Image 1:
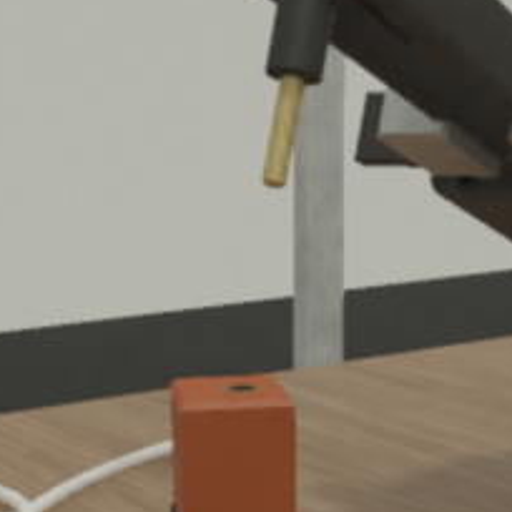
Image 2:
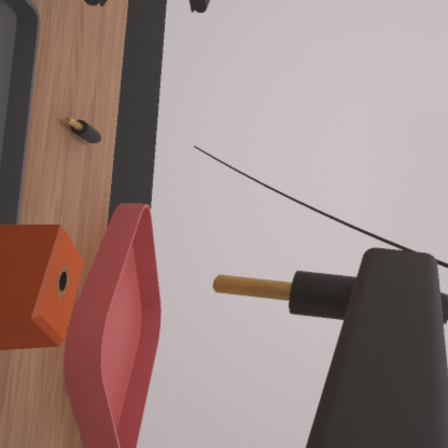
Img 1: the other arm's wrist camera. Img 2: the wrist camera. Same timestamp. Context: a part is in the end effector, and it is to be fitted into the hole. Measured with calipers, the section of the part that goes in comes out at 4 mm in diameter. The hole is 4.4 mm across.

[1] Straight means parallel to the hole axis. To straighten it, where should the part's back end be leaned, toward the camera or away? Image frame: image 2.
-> It should be leaned away from the camera.
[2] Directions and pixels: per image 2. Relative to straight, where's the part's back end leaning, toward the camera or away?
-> It's leaning toward the camera.
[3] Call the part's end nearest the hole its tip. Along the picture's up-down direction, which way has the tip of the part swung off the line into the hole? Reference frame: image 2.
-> Upward
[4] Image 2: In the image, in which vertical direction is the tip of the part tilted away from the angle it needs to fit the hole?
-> Up
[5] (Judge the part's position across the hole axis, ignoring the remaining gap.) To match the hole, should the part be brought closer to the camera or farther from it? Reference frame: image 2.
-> Farther
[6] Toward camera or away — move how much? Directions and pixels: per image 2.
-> 7 mm away from the camera.
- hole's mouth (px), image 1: (241, 388)
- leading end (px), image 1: (273, 186)
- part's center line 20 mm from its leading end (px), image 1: (295, 64)
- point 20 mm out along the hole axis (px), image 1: (239, 266)
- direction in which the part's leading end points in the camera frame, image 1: [-0.18, 0.98, 0.02]
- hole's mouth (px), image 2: (62, 281)
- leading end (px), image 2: (215, 283)
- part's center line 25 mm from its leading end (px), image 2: (325, 295)
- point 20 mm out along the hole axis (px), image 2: (162, 277)
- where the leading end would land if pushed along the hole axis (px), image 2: (48, 289)
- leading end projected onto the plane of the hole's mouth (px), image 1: (274, 381)
